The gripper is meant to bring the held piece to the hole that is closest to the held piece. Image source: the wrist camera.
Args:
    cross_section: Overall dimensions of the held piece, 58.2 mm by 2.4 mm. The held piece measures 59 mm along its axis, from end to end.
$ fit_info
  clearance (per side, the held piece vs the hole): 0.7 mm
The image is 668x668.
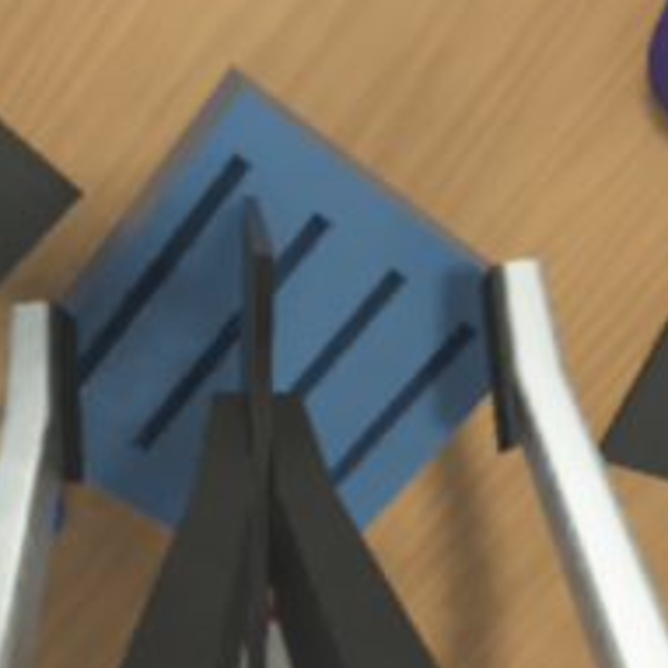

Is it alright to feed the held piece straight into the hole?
No. Tilt the held piece's tail end 10.3° away from the camera, pivoting on its leading end. Twist it 36.2° clockwise, as seen from its tail end. Move the held piece 2.8 mm left and 4.2 mm away from the camera. Then guide it straight in.
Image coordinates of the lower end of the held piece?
(246, 362)
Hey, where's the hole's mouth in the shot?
(227, 339)
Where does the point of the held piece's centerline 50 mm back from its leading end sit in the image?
(258, 464)
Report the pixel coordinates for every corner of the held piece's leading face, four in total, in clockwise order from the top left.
(241, 195), (255, 195), (251, 515), (238, 515)
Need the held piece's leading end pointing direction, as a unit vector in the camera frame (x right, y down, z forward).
[-0.03, -0.26, 0.97]
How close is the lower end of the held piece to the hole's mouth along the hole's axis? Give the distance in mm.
20.0 mm
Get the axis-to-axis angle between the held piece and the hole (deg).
10.4°
